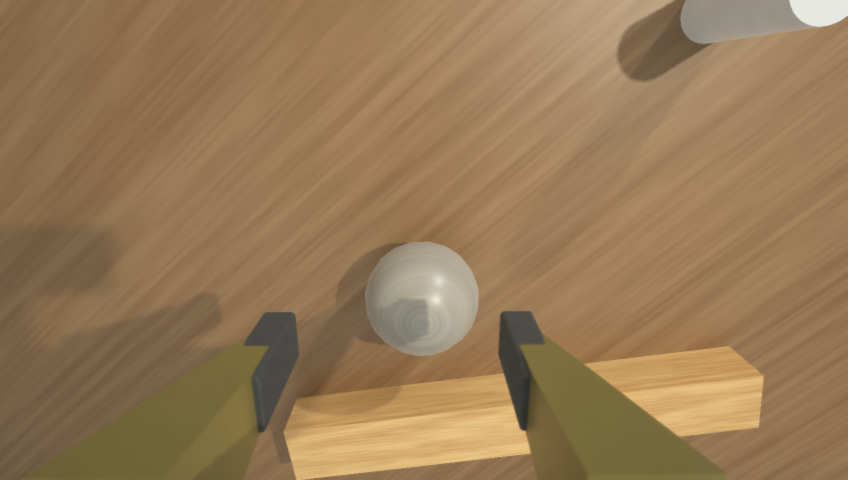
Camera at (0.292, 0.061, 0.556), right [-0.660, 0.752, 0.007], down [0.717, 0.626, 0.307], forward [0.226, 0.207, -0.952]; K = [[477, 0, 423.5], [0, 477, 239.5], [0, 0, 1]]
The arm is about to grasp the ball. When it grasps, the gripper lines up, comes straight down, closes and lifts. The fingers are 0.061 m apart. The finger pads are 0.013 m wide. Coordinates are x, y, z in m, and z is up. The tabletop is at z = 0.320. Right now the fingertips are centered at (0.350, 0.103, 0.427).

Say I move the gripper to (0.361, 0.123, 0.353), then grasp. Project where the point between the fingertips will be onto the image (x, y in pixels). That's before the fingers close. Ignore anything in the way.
(422, 295)

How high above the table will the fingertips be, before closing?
0.033 m

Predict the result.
It's held firmly, and lifts cleanly.

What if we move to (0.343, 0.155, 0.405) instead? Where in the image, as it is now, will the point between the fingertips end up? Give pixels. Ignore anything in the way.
(521, 375)

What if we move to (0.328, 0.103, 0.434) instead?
(448, 293)

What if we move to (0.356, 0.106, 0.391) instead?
(400, 302)

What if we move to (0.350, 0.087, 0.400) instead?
(367, 270)

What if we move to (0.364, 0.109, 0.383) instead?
(392, 311)

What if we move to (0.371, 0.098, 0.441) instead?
(332, 398)

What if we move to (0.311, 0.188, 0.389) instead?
(629, 347)

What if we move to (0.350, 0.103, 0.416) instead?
(399, 317)
